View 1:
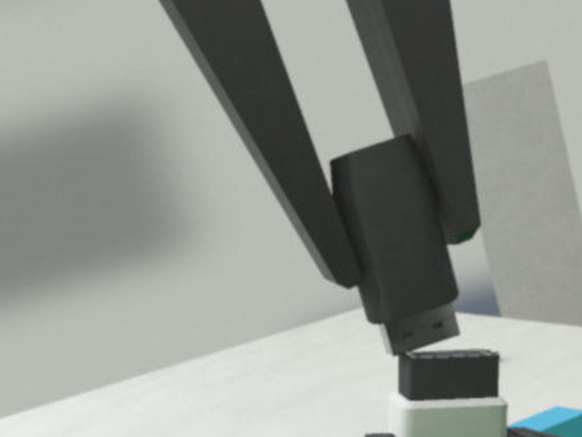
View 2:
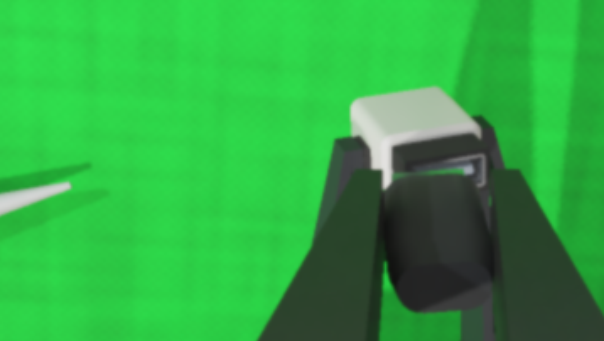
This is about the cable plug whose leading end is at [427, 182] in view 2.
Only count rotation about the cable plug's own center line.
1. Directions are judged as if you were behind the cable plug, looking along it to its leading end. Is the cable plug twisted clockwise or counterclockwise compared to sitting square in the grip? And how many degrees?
Counterclockwise, 3°
